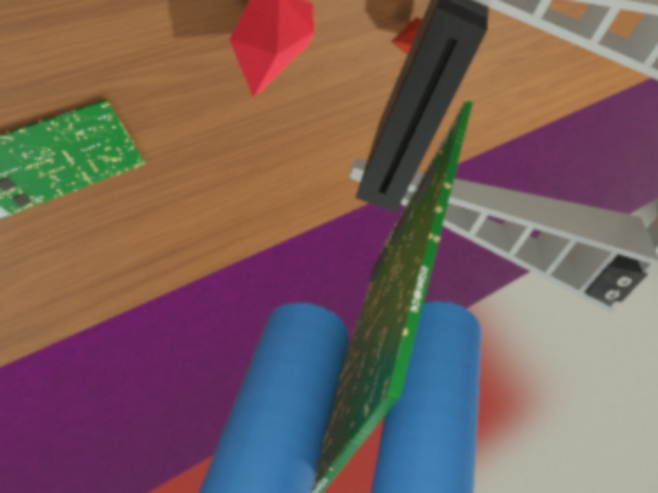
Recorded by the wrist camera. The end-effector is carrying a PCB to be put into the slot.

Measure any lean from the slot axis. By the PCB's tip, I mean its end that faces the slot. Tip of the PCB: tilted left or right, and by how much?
Right by 4°
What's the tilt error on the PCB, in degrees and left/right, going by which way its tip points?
4° right
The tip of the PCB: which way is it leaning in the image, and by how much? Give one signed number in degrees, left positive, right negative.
-4°
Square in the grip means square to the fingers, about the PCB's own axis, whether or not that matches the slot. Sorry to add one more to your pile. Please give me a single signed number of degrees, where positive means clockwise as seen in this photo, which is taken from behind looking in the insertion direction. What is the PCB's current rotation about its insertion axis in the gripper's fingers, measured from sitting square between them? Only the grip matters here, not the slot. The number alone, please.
29
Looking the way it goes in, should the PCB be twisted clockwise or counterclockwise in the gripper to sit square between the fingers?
It should be twisted counterclockwise in the gripper.
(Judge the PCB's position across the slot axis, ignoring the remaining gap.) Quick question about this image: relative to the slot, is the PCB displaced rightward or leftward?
It's displaced rightward.
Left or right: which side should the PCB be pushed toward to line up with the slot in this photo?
left
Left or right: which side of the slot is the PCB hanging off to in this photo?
right
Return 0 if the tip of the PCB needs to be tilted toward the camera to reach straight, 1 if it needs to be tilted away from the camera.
1
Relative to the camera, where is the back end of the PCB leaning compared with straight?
Away from the camera
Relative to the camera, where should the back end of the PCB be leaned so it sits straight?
Toward the camera
